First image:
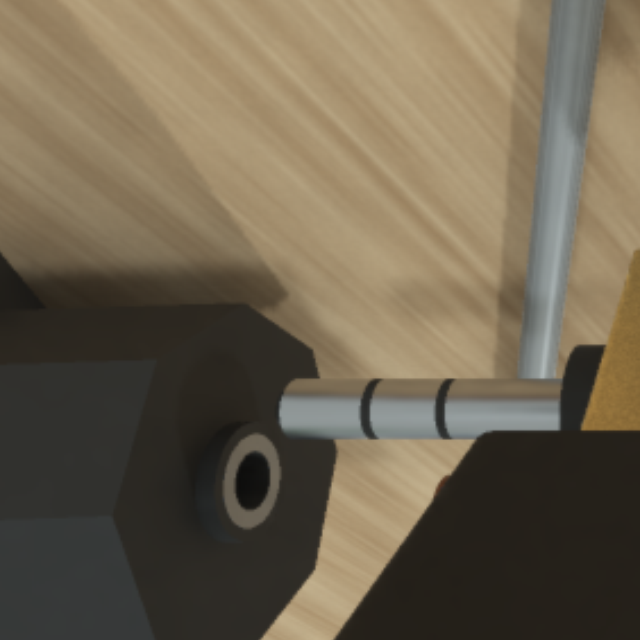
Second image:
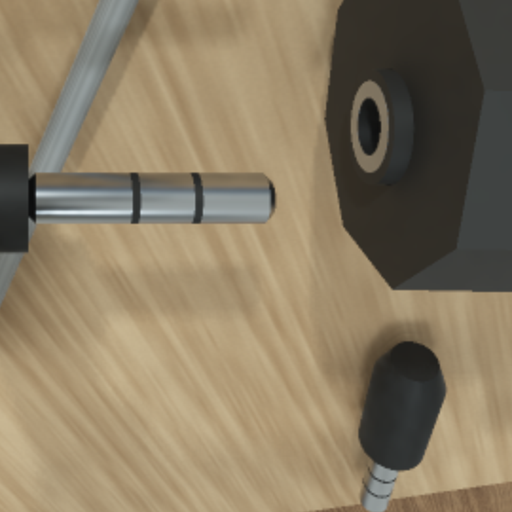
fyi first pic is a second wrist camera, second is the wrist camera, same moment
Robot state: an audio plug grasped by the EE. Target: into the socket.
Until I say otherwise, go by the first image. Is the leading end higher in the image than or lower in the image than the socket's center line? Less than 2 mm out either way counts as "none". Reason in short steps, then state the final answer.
Leading end at (288,408), socket at (252,480)
Gap along the axis ≈ 8.9 mm
Pushed straight in, it lands at (202,411)
Its miss has a component of 70.9 px toward the top of the picture
Scale that way ≈ 9.38 px/mm
Offset = 70.9 / 9.38 = 7.6 mm
So: higher

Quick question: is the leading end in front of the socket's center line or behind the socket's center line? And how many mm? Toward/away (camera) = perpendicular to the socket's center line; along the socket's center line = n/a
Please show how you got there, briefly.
The first image: leading end at (288,408), socket at (252,480)
The second image: leading end at (270,198), socket at (369,126)
Let g be the gap along the axis, d the offset away from the first image's camera, and s the offset downward in the first image
s ≈ -7.6 mm
In the first image it looks 2.6 mm out along the axis: 0.86 g + 0.51 d + 0.02 s = 2.6
In the second image it looks 9.0 mm across the axis (down is positive): -1.0 d + 0.06 s = 9.0
Solving: g = 8.8 mm, d = -9.5 mm
So: 9.5 mm in front

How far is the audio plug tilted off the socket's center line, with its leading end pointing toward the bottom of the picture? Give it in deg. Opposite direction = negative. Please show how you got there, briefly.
Leading end at (288,408)
30 mm back along its center line: (578,408)
If it were straight, that would be at (579,398)
The difference has a component of 10.0 px toward the bottom of the picture
At about 9.64 px/mm, that's 10.0 / 9.64 = 1.0 mm
Its rear end leans asin(1.0 / 30) = 2° that way, so its leading end points toward the top of the picture
So: -2

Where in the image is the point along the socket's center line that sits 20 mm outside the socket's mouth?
(432,474)

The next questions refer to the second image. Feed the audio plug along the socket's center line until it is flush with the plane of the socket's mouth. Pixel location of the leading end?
(342,199)

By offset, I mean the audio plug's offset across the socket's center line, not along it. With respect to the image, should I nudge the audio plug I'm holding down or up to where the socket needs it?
up
